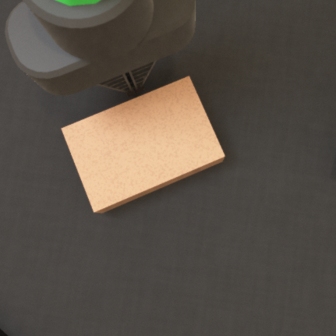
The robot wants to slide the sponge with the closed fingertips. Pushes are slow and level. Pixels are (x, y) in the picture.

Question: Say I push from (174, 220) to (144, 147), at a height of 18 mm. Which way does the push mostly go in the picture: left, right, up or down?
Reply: up

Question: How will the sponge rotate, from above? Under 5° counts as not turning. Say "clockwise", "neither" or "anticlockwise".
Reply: neither
